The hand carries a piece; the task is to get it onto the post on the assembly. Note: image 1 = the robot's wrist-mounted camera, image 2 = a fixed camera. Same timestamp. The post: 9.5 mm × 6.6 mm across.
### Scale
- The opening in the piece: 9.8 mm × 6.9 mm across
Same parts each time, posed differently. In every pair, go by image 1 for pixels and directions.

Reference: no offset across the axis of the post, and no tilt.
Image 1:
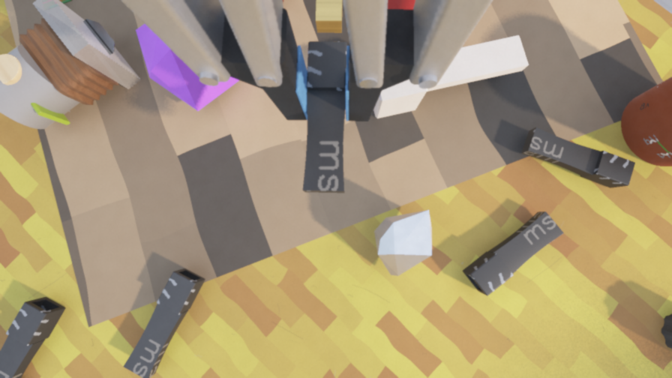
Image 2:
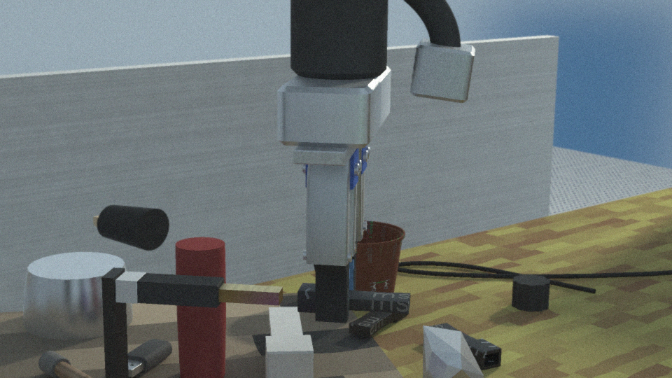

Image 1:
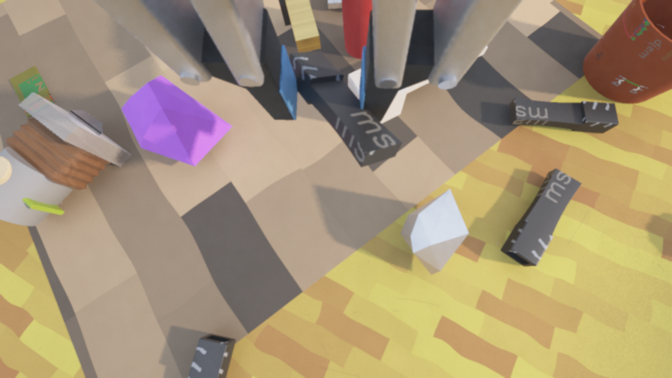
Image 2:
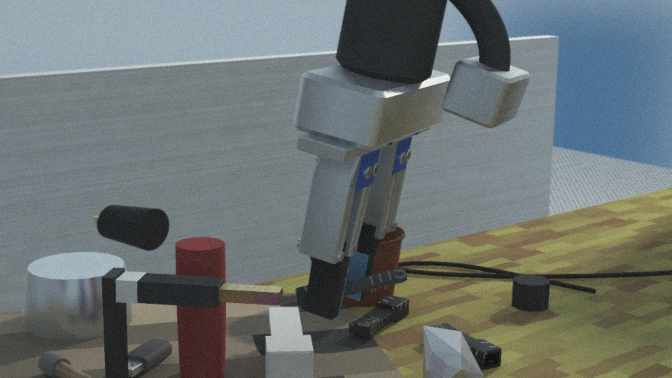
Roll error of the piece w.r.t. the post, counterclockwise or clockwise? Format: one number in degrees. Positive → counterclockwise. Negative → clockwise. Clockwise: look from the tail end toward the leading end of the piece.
-22.4
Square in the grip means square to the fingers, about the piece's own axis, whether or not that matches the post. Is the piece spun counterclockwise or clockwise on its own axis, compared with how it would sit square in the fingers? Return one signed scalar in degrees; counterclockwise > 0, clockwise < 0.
-15.0
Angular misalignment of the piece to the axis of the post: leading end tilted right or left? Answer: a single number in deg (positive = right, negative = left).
-18.1
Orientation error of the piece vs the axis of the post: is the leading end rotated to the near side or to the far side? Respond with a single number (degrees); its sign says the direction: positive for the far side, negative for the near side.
11.4

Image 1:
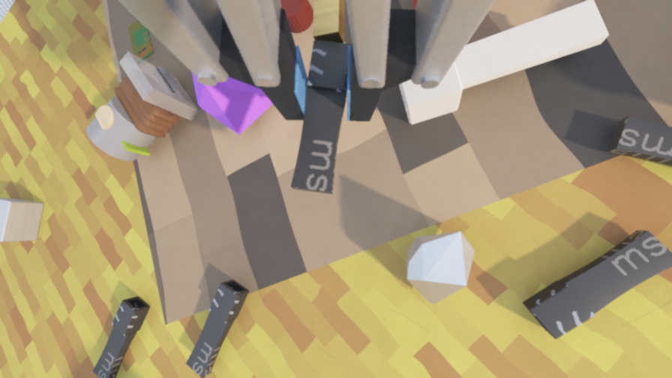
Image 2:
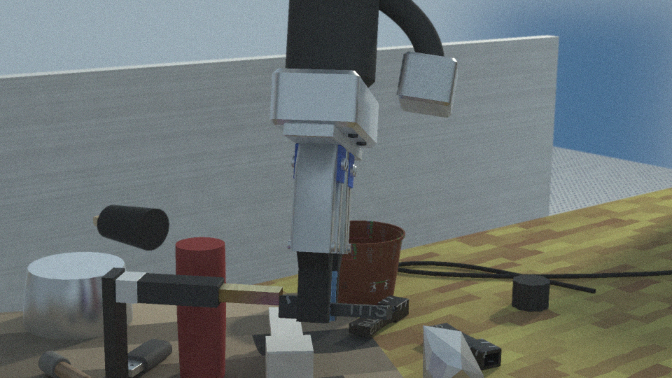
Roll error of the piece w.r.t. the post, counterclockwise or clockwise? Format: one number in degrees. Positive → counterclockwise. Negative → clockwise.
-16.6
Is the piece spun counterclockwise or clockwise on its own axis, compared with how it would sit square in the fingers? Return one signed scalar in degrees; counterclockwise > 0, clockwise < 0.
0.0
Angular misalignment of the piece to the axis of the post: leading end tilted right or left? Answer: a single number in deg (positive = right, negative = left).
6.5

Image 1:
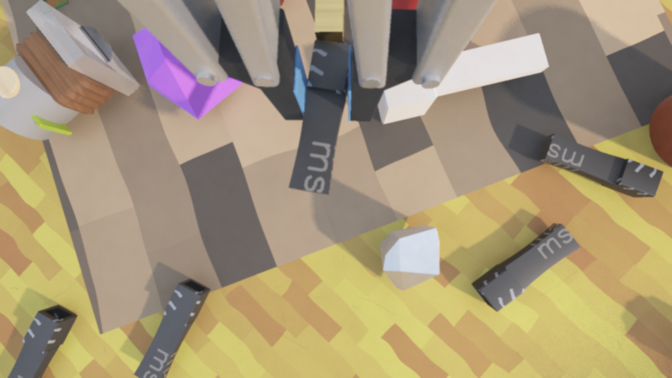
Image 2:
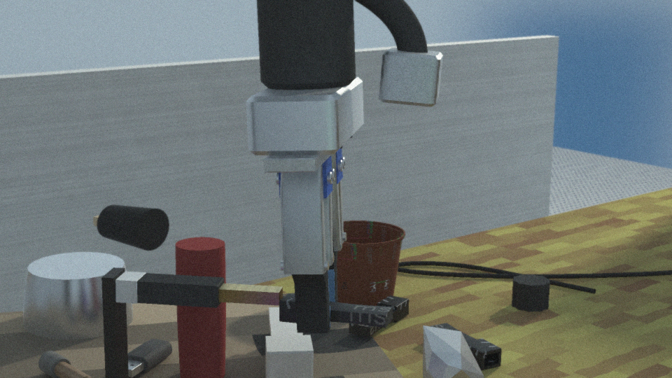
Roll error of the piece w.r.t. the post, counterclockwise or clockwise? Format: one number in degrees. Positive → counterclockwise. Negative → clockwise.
-2.0
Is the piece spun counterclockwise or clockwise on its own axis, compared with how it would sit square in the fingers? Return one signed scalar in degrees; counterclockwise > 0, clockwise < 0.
0.0
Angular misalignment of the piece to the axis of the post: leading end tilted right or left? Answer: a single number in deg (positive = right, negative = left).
8.2
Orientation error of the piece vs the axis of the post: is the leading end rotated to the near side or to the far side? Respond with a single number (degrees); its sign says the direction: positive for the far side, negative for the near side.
0.1

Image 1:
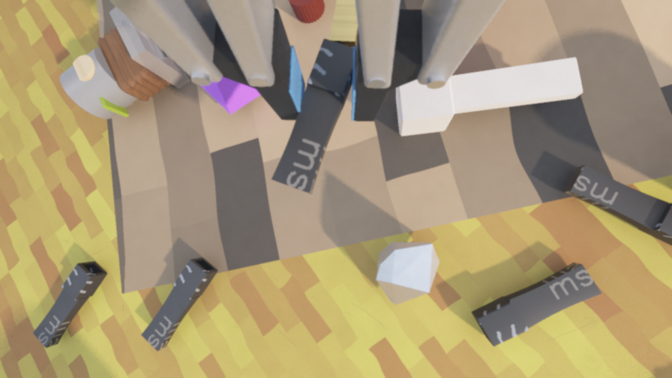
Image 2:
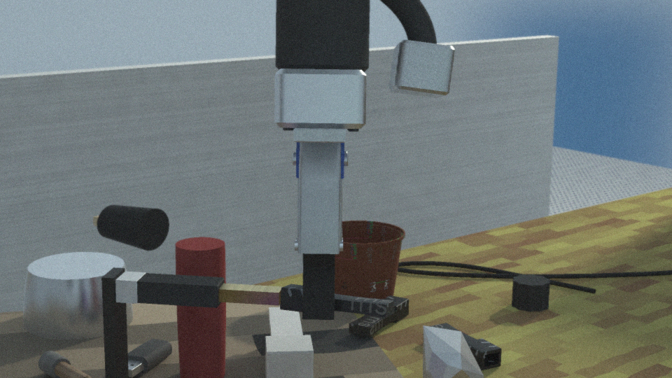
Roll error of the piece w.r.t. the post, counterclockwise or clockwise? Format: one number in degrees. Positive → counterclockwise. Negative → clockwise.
-9.3
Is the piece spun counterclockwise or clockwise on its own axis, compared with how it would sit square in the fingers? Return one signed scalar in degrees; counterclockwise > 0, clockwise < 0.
0.4
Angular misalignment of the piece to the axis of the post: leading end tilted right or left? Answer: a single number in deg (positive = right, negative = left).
10.0
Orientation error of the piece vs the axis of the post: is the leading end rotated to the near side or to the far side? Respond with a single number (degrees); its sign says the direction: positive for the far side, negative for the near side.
-2.7
